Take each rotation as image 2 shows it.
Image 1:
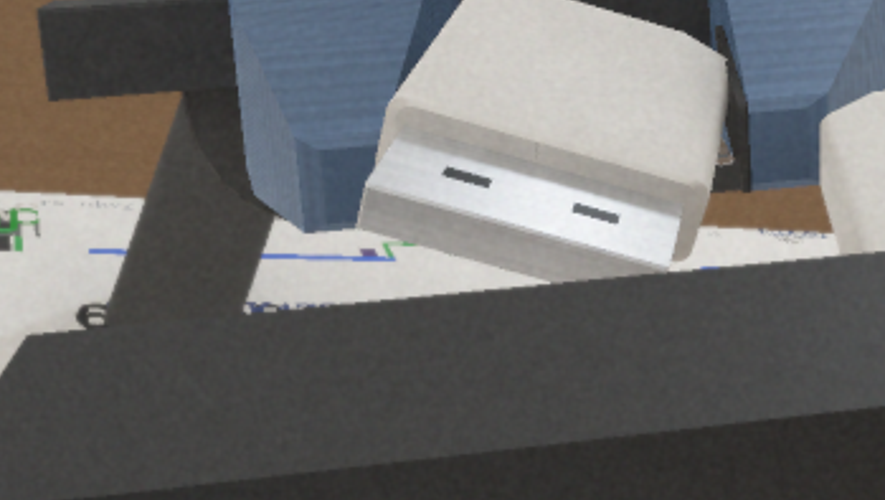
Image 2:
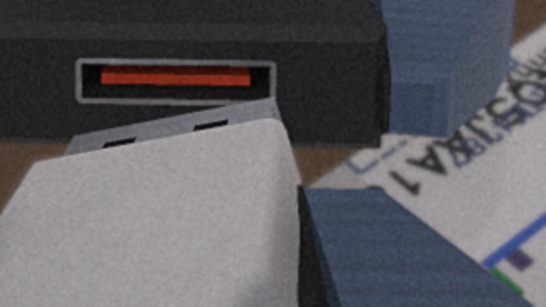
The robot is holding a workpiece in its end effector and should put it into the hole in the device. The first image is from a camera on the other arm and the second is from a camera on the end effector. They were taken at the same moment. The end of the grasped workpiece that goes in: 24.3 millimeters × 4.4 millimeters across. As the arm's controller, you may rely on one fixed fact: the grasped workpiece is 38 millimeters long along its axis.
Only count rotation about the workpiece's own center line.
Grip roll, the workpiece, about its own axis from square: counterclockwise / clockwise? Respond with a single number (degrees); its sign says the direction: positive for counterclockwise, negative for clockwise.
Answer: 18
